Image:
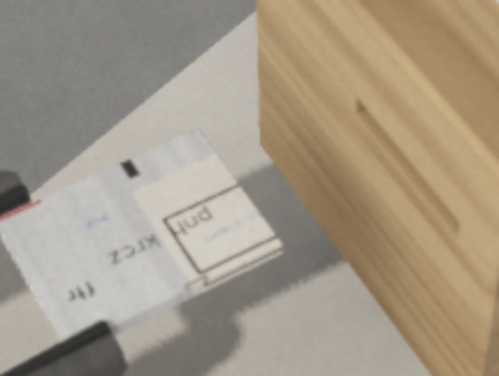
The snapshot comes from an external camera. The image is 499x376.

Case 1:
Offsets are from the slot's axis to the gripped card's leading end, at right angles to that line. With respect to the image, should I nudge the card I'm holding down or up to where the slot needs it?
down

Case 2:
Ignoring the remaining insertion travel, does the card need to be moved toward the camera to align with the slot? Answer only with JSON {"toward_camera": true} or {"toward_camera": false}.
{"toward_camera": true}
